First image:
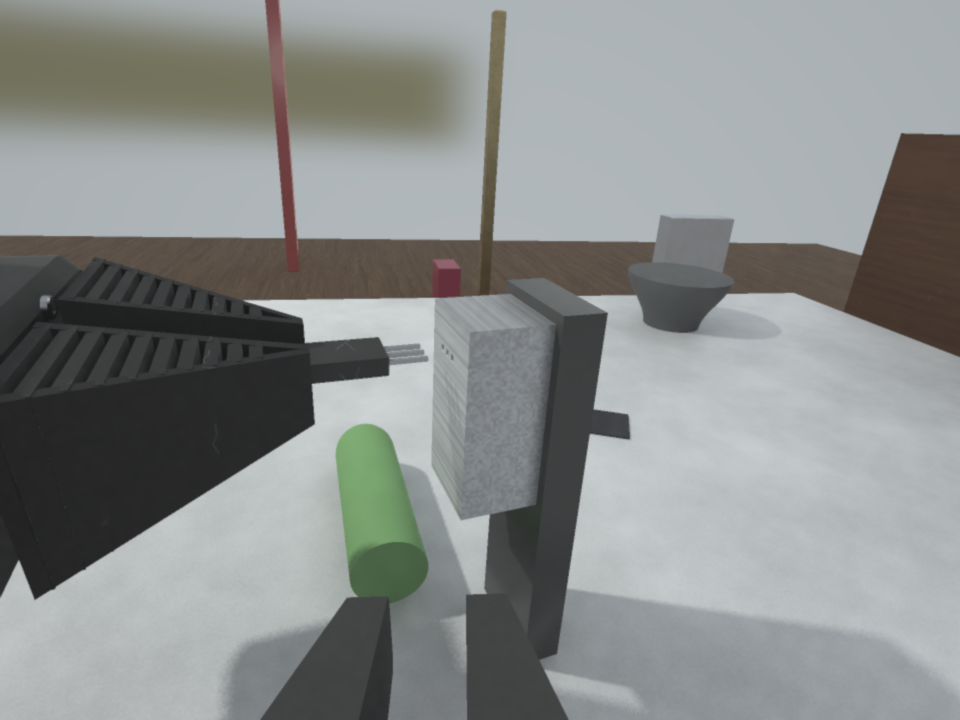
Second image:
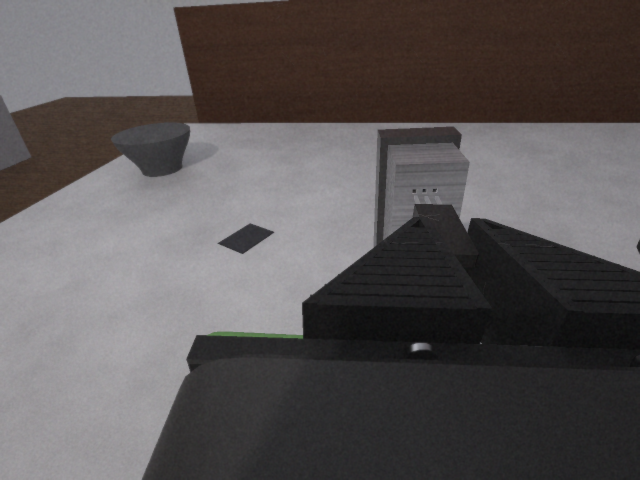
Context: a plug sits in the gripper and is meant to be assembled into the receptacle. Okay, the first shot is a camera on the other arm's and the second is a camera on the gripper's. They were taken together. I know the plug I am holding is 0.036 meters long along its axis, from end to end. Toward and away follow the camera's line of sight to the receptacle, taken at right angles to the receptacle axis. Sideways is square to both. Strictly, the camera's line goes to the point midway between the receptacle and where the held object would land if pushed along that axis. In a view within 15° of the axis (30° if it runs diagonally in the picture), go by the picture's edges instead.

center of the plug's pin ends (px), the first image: (423, 352)
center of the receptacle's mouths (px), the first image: (447, 352)
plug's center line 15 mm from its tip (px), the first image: (358, 358)
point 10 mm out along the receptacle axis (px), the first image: (405, 356)
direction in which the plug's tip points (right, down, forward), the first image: [0.94, -0.09, 0.34]
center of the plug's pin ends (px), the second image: (426, 197)
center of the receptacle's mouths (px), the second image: (424, 191)
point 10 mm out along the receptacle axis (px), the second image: (431, 204)
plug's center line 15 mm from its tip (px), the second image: (435, 219)
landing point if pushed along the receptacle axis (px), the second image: (422, 190)
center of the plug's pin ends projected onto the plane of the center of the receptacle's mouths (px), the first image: (446, 350)
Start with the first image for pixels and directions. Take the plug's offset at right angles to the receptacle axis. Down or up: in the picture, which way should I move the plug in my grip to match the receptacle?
down
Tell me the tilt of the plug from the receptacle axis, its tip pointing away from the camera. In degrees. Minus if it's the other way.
-1
